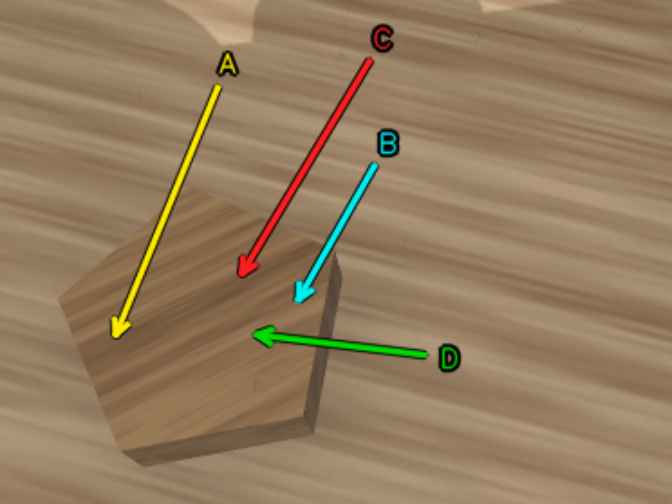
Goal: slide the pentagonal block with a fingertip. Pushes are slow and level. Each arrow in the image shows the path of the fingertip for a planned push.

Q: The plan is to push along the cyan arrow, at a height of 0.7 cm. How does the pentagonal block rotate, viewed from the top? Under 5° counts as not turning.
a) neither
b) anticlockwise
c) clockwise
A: c
